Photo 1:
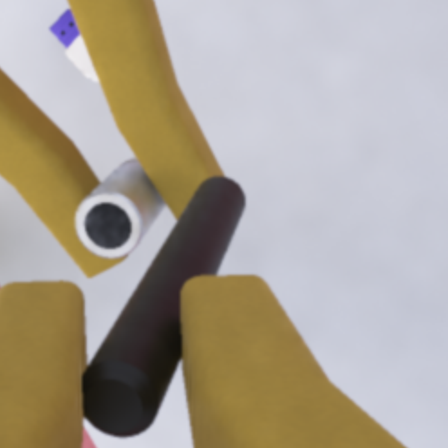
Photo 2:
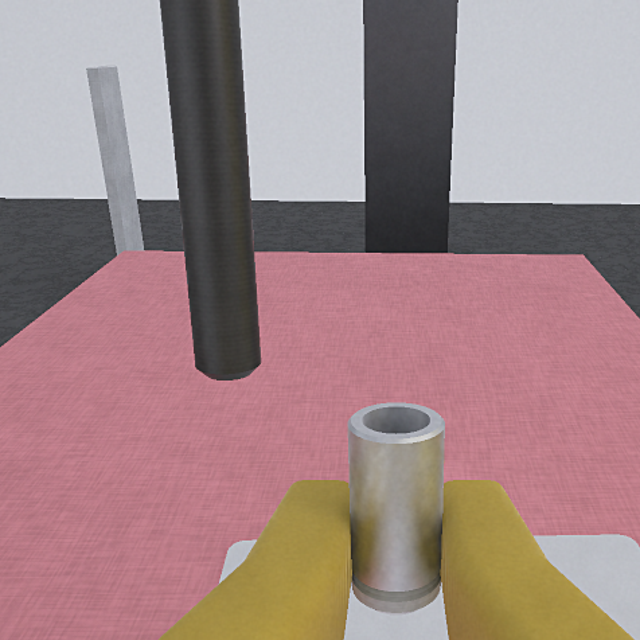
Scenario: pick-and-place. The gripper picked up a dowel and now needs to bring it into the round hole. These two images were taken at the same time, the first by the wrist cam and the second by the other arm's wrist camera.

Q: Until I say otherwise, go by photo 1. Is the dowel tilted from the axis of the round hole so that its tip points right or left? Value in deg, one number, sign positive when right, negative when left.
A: 0
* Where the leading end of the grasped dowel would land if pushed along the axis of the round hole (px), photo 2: (232, 407)
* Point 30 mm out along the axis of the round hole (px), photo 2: (396, 141)
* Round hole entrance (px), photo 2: (396, 419)
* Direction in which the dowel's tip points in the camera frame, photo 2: [-0.01, 0.94, 0.35]
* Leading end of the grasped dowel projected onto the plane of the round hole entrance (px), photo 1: (225, 190)
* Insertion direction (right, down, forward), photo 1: [0.25, -0.25, 0.94]
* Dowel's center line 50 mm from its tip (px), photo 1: (143, 347)
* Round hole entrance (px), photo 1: (107, 226)
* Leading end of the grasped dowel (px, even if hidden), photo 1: (221, 198)
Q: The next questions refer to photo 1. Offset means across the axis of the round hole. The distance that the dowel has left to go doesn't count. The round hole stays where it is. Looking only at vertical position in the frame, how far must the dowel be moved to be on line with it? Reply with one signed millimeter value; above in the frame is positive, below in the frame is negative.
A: -7.2 mm
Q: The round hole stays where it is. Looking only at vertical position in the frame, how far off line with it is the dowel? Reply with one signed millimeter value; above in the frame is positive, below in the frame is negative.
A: +7.2 mm
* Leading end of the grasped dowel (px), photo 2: (229, 373)
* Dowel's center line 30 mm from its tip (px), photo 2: (207, 95)
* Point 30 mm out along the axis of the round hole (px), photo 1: (46, 298)
